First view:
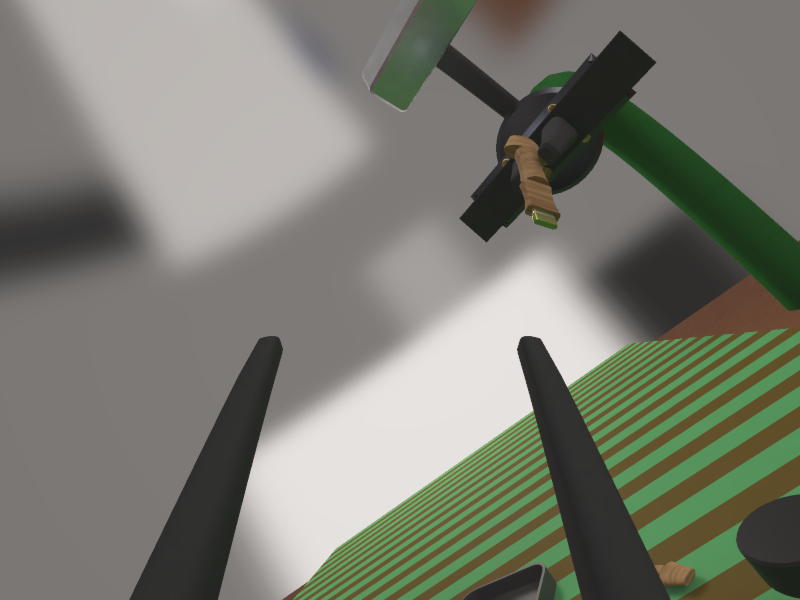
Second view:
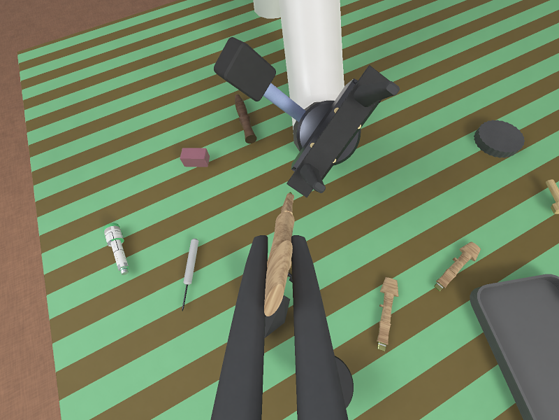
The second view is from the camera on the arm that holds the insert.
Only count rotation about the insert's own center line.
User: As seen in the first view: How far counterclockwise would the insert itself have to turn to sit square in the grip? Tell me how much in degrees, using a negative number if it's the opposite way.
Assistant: -18.6
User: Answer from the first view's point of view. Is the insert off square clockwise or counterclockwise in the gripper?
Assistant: counterclockwise
